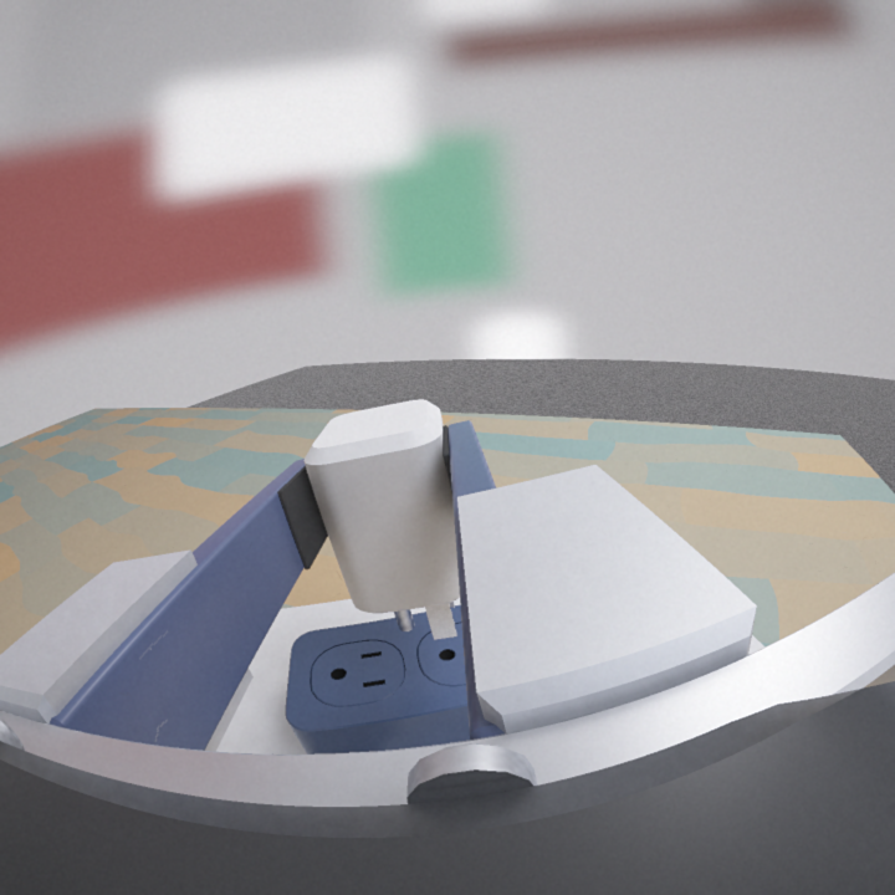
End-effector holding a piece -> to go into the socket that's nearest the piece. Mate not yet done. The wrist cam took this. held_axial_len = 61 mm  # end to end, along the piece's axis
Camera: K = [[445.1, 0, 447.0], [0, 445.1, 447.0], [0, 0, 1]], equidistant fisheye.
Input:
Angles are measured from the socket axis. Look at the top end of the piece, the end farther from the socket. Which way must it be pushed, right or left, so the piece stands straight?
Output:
Right
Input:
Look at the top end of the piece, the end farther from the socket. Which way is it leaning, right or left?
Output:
Left
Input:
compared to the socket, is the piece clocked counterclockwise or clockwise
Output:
clockwise
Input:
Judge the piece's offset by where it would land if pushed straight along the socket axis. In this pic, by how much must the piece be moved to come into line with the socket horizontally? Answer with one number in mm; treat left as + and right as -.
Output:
-10.2 mm
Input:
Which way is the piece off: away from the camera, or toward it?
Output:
toward
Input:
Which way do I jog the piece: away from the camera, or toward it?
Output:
away
